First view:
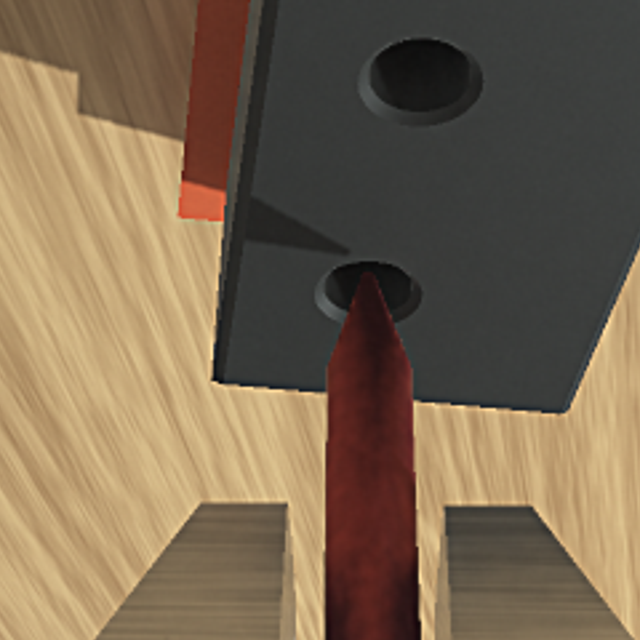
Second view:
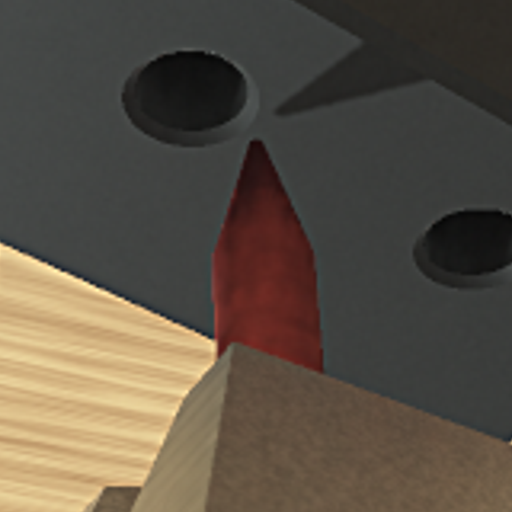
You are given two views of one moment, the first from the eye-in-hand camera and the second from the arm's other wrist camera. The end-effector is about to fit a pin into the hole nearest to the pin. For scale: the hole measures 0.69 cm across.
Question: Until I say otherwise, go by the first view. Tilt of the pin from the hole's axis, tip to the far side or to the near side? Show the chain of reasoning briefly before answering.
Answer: Tip at [368, 275]
20 mm back along its center line: [370, 506]
If it were straight, that would be at [368, 515]
The difference has a component of 8.9 px to the near side
At about 7.84 px/mm, that's 8.9 / 7.84 = 1.1 mm
Its tail end leans asin(1.1 / 20) = 3° that way, so its tip points to the far side
Answer: Far side
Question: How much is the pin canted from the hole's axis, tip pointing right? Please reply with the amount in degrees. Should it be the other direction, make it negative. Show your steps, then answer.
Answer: Tip at [368, 275]
20 mm back along its center line: [370, 506]
If it were straight, that would be at [368, 515]
The difference has a component of 2.0 px right
At about 15.3 px/mm, that's 2.0 / 15.3 = 0.1 mm
Its tail end leans asin(0.1 / 20) = 0° that way
Answer: 0
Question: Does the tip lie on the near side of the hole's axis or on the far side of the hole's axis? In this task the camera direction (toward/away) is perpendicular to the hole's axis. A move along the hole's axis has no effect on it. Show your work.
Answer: The first view: tip at [368, 275], hole at [368, 295]
The second view: tip at [256, 143], hole at [190, 100]
Let g be the gap along the axis, d the offset away from the first view's camera, and s the offset to the right in the first view
s ≈ 0.0 mm
In the first view it looks -1.4 mm out along the axis: 0.79 g + 0.61 d = -1.4
In the second view it looks 4.0 mm across the axis (right is positive): -0.9 d - 0.44 s = 4.0
Solving: g = 1.7 mm, d = -4.4 mm
Answer: Near side
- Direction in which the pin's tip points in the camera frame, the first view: [0.01, -0.69, 0.72]
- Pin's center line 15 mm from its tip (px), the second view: [268, 346]
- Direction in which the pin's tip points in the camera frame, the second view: [-0.05, -0.79, 0.61]
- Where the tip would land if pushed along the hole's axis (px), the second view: [256, 124]
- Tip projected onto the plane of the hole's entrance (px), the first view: [368, 258]
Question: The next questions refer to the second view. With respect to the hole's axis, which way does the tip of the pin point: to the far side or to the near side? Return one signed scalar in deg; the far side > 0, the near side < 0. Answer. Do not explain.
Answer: -2
